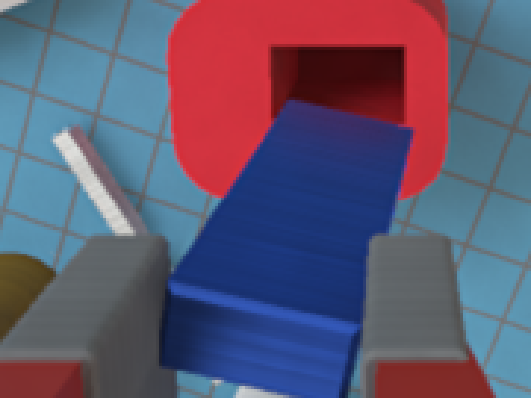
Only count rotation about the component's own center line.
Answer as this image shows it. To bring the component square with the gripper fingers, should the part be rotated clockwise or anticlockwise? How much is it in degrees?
anticlockwise, 12°
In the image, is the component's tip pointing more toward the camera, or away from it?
away
